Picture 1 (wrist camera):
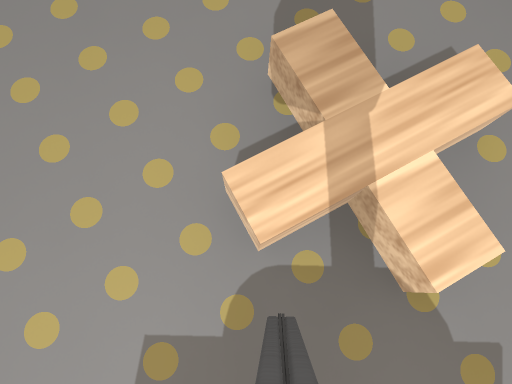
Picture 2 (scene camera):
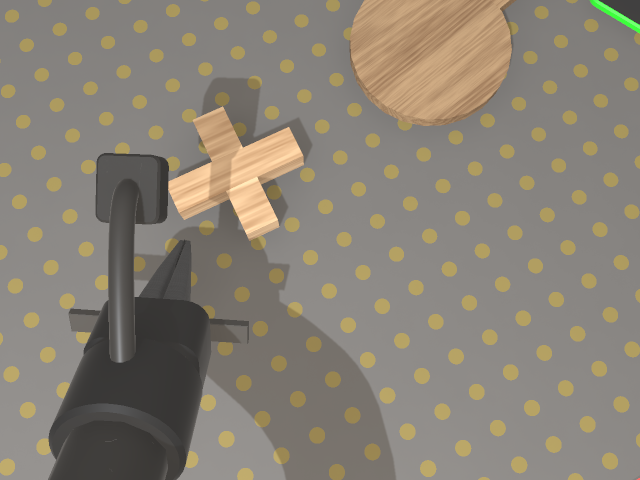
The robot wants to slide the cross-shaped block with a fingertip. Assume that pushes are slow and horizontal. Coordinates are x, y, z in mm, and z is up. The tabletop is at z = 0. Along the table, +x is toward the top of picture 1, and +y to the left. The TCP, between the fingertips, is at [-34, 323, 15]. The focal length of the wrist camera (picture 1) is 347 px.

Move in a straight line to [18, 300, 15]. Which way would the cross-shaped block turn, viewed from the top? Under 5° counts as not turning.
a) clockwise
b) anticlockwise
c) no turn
a
